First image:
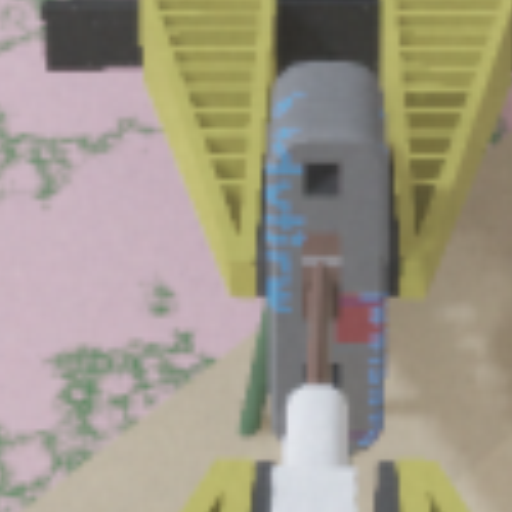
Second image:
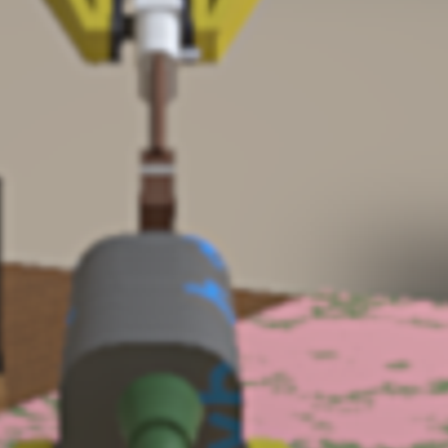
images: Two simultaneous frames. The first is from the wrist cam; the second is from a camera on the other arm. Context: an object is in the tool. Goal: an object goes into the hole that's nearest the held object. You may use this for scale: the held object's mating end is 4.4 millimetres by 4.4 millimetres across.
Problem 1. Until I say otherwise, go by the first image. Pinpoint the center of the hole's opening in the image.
[322, 180]
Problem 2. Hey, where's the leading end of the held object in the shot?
[321, 247]
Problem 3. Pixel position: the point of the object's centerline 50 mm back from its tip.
[317, 439]
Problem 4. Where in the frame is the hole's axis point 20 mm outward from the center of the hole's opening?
[321, 248]
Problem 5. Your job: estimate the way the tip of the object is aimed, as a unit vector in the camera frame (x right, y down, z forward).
[0.02, -0.41, 0.91]
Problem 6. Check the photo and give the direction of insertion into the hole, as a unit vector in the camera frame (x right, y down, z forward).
[0.01, -0.49, 0.87]
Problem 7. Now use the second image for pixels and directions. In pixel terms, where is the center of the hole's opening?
[158, 289]
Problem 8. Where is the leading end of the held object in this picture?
[157, 221]
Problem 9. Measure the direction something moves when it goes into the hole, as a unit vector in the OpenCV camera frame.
[0.00, 0.40, -0.92]
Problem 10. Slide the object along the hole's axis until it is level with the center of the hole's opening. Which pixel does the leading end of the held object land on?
[158, 289]
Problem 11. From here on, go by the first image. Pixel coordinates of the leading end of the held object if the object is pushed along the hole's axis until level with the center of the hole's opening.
[322, 180]
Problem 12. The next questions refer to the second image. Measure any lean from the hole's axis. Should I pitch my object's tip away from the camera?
No.
